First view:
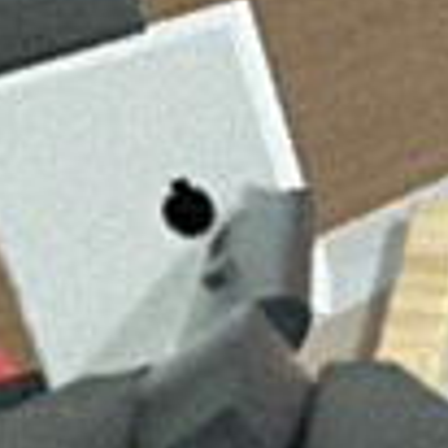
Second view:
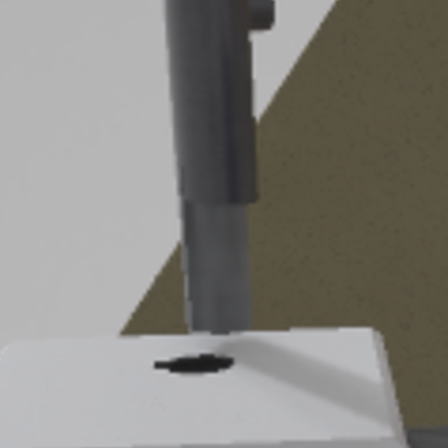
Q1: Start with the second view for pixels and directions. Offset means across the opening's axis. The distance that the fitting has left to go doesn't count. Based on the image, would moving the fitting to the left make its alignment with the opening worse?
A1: No
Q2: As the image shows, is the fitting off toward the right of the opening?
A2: Yes
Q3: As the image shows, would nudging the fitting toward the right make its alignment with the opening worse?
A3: Yes
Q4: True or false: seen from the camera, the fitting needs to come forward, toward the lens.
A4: True
